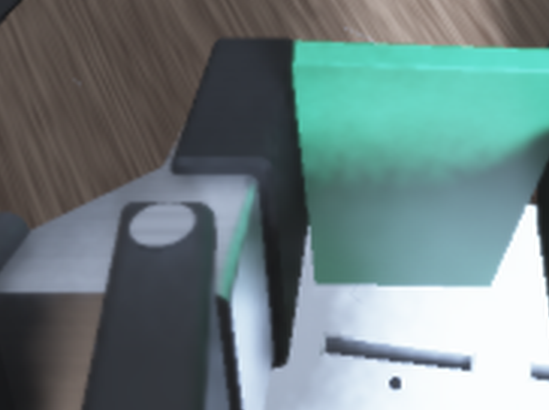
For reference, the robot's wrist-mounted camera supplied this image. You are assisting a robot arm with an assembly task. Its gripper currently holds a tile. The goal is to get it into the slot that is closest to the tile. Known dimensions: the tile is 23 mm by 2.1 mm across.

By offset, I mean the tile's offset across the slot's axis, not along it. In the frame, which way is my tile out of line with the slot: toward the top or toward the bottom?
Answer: top
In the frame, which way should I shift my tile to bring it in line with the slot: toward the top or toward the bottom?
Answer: bottom
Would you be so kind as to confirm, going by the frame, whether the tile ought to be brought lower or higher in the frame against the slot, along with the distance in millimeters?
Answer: Lower, 2 mm
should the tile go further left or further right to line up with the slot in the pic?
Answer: further right
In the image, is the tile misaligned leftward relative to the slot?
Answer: Yes
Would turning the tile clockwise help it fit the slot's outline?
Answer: Yes.
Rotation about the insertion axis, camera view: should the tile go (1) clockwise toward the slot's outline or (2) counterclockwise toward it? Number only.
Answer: 1
